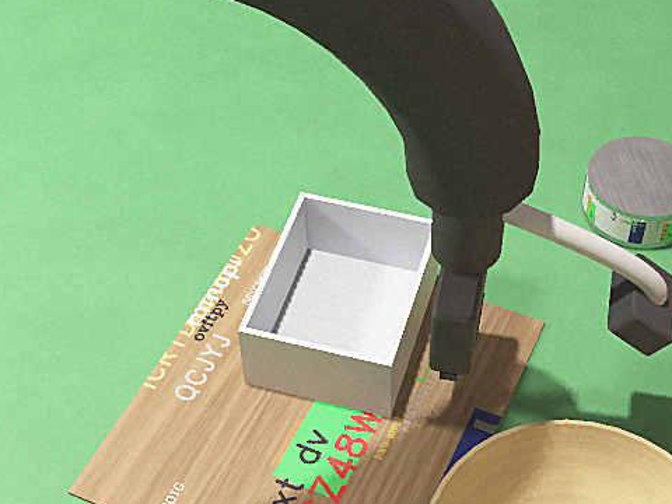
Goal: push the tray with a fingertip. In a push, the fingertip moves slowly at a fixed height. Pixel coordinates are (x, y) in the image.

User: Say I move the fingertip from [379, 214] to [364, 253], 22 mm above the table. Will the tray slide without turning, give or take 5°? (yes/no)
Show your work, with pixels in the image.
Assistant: In the image, it goes mostly down.
The center of mass is at [344, 307].
The push's line passes through the center of mass.
Pushing down, through the center of mass, slides it with almost no turn.
Answer: yes
